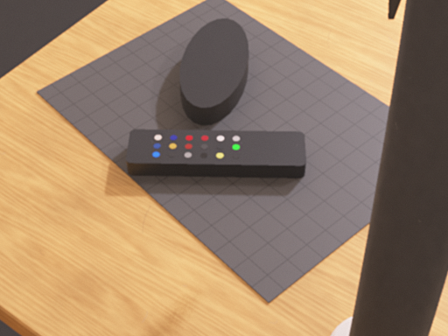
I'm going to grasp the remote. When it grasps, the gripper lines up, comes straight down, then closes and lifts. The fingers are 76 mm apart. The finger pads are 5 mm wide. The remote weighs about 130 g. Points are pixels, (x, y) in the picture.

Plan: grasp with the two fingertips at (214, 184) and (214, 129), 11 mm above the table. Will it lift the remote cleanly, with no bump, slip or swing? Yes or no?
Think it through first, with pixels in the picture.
Way in: clear.
The fingers overlap it by 8 mm from their tips.
Width at the pads: 47 mm
Once gripped, the pads press on it head-on.
Weight: about 130 g
Center of mass: (216, 153), 2 mm horizontally from the middle of where it's gripped
The pads can hold that.
Answer: Yes
